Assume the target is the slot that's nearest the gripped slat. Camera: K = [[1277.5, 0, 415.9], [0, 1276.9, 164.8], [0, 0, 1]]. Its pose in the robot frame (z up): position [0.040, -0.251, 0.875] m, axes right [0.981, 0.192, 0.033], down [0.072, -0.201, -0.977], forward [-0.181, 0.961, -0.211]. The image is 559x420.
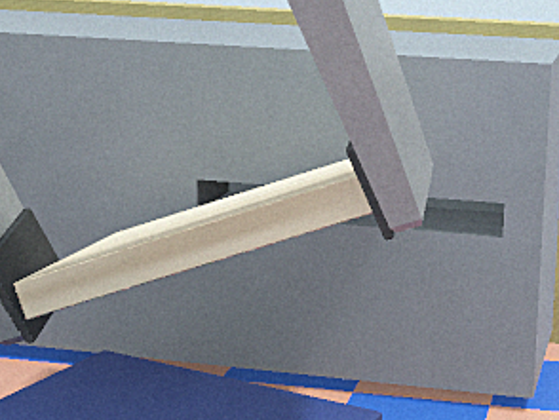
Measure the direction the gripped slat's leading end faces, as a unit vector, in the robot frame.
[-0.07, 0.99, -0.08]
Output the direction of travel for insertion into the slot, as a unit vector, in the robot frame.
[0.00, 1.00, 0.00]
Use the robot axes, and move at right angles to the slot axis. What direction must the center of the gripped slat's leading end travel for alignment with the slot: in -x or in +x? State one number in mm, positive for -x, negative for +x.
-14.2
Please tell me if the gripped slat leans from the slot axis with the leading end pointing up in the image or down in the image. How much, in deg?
4.7° down
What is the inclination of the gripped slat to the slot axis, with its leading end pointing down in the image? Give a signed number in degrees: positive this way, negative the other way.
4.7
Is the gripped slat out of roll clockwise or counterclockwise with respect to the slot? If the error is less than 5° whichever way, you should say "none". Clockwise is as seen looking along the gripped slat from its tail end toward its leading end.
counterclockwise
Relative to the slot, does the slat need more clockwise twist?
Yes.
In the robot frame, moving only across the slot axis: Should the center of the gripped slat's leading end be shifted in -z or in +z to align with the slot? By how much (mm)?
0.6 mm -z
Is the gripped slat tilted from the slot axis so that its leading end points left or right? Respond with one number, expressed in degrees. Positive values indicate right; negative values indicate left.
-4.0
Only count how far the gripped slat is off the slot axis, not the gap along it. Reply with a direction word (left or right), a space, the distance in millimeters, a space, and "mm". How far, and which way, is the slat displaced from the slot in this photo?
left 14.2 mm
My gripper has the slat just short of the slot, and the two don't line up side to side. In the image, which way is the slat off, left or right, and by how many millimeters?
Left, 14.2 mm
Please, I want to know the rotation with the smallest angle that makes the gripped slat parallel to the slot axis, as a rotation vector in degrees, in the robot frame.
[5, 0, -4]
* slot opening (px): (347, 208)
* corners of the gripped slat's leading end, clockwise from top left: (117, 232), (408, 139), (418, 171), (128, 262)
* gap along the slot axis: 2.9 mm
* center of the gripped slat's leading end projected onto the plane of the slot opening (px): (270, 198)
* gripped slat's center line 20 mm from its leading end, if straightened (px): (227, 230)
